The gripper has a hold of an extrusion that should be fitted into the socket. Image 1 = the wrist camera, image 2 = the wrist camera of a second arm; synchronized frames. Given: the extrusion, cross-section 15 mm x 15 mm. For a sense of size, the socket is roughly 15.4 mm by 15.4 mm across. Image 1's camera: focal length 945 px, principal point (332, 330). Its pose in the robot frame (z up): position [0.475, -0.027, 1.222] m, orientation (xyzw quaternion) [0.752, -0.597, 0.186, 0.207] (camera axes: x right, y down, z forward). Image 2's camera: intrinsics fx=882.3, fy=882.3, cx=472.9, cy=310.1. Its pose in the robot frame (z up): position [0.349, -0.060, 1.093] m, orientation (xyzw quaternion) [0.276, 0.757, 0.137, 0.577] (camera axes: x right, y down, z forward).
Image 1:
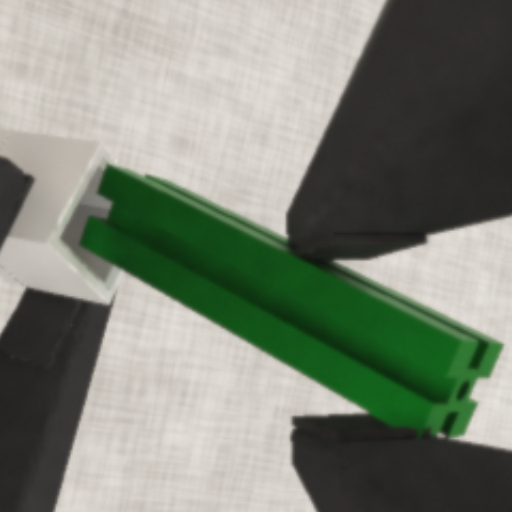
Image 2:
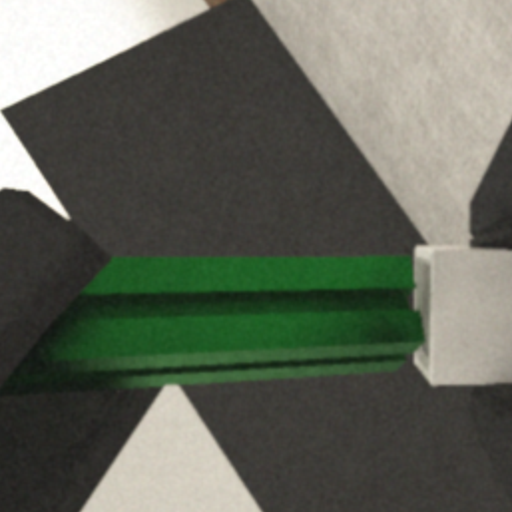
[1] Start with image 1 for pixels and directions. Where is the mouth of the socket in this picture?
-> (106, 226)

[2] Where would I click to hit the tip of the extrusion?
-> (123, 211)

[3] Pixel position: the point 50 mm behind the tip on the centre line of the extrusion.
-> (339, 325)

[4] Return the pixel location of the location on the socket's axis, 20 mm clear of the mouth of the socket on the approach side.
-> (199, 242)

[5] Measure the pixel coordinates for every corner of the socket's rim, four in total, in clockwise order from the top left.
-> (103, 165), (144, 214), (109, 284), (64, 239)

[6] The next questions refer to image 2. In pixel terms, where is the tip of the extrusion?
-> (402, 315)

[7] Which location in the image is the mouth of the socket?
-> (422, 311)

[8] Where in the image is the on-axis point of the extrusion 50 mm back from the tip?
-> (80, 326)

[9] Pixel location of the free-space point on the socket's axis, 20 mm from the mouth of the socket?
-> (299, 311)

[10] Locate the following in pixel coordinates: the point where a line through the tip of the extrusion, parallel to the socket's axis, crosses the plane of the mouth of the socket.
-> (419, 315)

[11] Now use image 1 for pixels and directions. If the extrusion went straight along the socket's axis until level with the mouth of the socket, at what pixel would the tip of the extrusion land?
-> (111, 209)

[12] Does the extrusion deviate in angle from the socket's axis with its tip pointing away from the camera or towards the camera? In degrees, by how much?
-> away, 7.6°

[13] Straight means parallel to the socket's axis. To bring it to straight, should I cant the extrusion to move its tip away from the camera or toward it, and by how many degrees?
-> Tip toward the camera, 7.6°

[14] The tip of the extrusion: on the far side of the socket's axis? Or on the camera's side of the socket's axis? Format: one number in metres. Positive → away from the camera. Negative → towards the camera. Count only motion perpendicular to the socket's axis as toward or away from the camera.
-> 0.0005

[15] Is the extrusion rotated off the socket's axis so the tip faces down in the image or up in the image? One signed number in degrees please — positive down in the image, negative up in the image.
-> -13.6

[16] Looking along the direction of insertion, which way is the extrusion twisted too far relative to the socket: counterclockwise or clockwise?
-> counterclockwise

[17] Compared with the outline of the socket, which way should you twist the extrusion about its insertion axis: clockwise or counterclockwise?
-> Twist it clockwise.

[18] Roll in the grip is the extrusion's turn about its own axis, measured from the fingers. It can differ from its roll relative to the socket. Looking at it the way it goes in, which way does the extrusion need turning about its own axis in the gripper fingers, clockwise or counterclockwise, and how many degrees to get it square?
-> 3.3° counterclockwise

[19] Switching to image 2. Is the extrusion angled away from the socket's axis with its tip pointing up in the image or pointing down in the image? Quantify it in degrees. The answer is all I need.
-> up, 1.8°
